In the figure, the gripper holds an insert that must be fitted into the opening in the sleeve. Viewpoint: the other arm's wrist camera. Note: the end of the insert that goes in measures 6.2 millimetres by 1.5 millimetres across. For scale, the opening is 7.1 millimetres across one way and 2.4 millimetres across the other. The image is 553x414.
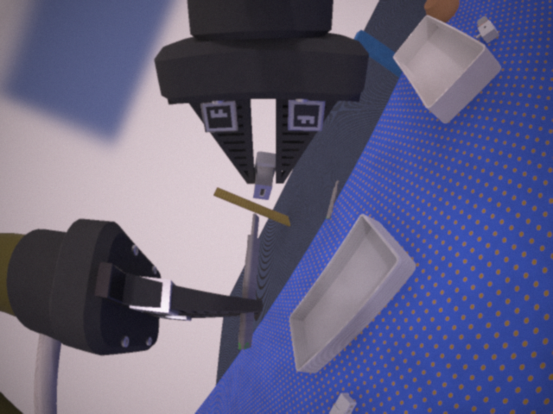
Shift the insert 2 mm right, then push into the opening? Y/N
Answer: No. Tilt the insert's rear end 8° to the near side, pivoting on its tip. Roll it 26° clockwise, as seen from its rear end. Then make that move, and push it straight in.
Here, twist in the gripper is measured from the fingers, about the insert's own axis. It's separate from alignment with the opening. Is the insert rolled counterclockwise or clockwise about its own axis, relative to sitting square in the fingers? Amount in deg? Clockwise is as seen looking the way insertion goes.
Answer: Can't tell exactly from this view: probably between 20° counterclockwise and 58° counterclockwise. A closer look or another angle would help.
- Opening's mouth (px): [262, 192]
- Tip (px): [256, 215]
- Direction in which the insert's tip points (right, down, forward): [0.06, -0.92, 0.39]
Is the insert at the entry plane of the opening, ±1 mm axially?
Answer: No
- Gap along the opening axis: 15 mm
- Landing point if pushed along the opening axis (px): [258, 192]
